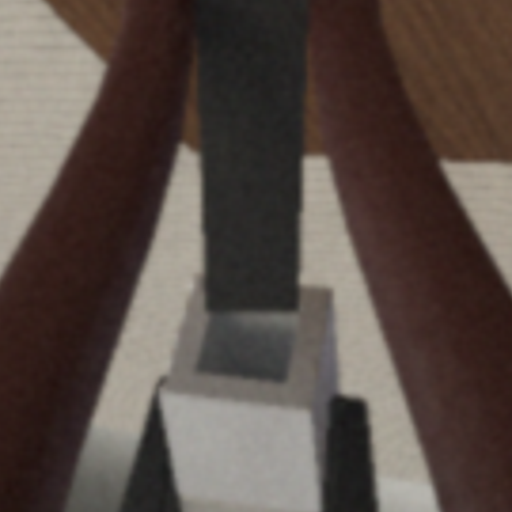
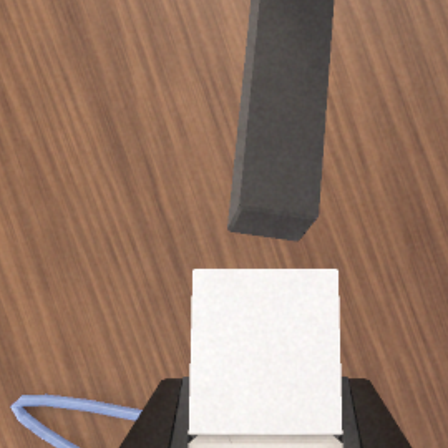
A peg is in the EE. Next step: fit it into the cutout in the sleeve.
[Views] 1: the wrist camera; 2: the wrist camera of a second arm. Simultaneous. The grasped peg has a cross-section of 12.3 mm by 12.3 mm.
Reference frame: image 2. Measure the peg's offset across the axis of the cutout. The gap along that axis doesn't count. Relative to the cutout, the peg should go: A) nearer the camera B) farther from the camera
A

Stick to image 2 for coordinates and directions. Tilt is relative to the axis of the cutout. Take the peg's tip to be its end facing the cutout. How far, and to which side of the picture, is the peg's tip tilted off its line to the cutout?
5° to the left

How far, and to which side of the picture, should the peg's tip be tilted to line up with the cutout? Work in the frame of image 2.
5° to the right

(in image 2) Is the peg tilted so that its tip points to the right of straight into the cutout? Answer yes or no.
no

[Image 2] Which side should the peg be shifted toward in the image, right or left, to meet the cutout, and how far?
Left, 0.9 mm
